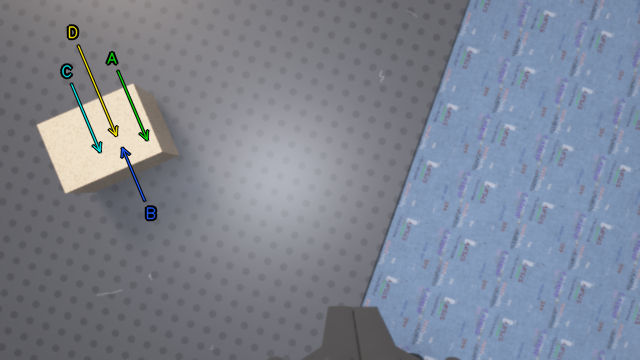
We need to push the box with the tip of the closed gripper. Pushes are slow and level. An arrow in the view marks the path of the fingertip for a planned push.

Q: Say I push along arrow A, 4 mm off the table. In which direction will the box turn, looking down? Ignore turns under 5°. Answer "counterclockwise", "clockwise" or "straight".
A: clockwise
